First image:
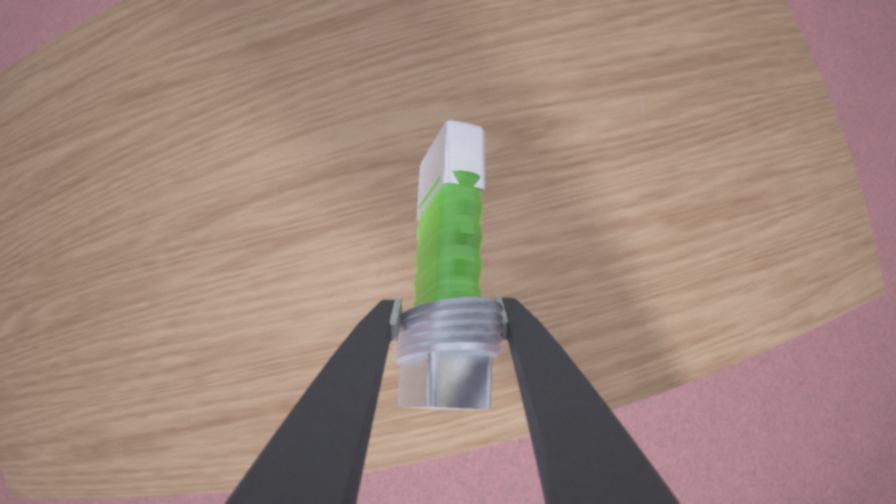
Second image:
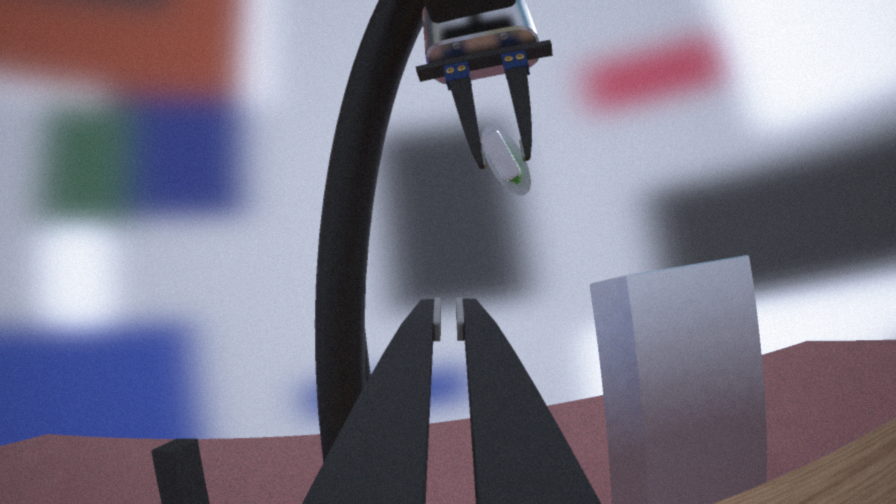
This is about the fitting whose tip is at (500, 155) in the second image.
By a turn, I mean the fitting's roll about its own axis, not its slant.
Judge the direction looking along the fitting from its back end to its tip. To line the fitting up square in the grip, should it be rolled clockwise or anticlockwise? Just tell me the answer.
anticlockwise
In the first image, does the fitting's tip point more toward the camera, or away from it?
away
